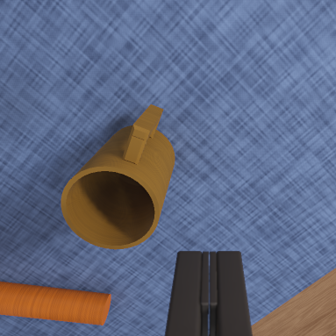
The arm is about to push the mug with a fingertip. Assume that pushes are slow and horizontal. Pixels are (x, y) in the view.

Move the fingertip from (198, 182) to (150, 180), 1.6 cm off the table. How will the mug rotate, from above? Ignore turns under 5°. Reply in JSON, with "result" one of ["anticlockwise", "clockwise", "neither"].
{"result": "clockwise"}

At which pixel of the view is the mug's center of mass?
(132, 170)

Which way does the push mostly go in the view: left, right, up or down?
left
